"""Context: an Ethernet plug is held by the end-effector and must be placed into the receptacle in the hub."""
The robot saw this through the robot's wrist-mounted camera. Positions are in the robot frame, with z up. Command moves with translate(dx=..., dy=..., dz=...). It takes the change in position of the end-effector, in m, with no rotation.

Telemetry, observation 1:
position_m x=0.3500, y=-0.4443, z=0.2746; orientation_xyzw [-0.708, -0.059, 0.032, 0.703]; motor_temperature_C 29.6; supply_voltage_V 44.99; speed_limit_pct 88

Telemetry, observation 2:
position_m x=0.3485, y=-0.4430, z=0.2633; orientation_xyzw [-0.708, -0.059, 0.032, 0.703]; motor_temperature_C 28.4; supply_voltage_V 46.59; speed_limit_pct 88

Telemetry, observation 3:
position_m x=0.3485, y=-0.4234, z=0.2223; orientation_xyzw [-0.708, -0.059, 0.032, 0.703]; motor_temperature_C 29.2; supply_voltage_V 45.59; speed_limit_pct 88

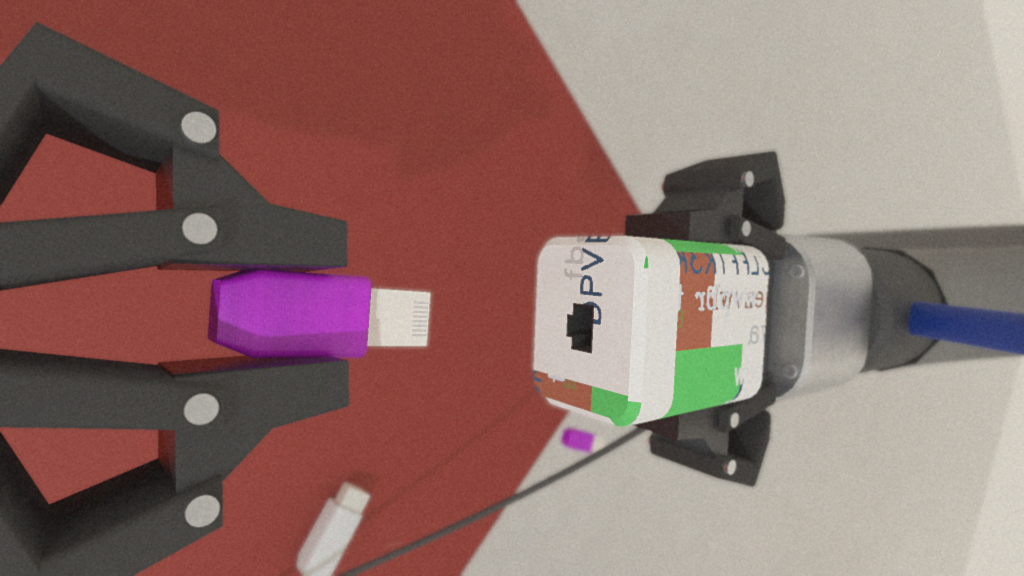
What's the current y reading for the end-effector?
-0.4234 m

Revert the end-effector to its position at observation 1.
translate(dx=0.0015, dy=-0.0209, dz=0.0523)

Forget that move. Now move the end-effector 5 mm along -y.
translate(dx=0.0000, dy=-0.0050, dz=0.0000)
